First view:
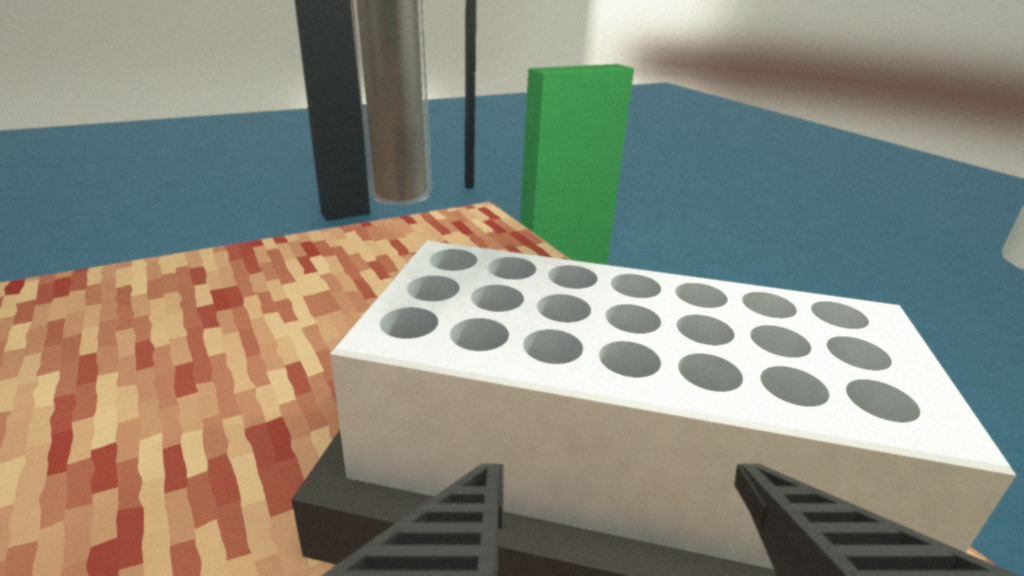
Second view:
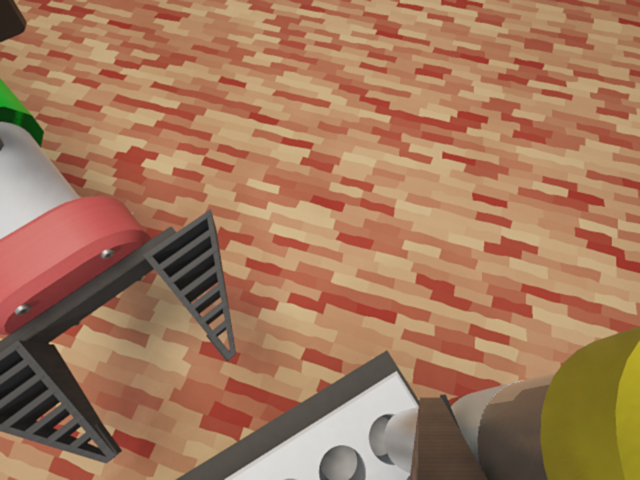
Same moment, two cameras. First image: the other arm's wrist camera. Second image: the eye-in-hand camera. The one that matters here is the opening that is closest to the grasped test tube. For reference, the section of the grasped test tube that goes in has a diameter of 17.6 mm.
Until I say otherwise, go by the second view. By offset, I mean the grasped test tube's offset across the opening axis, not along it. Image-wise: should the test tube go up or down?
Down

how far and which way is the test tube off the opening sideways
1 mm left
